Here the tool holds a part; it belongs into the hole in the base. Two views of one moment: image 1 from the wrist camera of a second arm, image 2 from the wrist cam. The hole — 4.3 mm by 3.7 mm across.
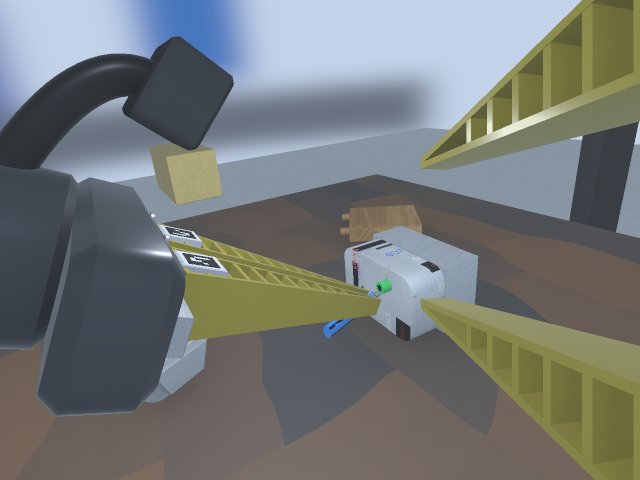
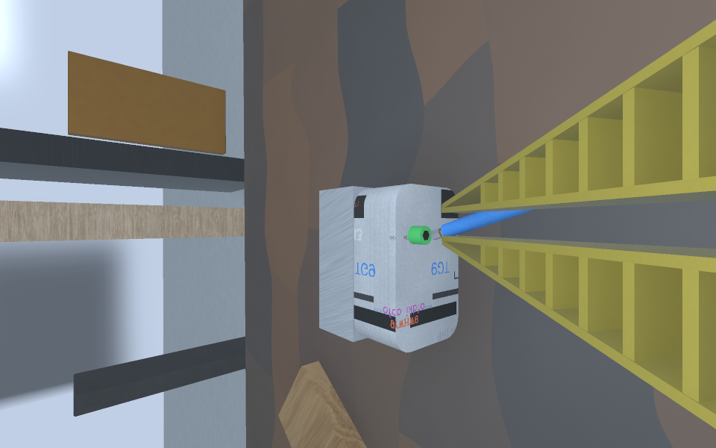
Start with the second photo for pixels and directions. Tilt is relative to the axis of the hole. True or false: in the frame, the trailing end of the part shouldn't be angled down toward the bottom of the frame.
False
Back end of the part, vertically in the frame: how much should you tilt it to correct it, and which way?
17°, down
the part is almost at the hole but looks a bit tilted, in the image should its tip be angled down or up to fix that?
its tip should be angled up.
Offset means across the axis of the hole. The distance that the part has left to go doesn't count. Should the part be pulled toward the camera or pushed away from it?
pulled
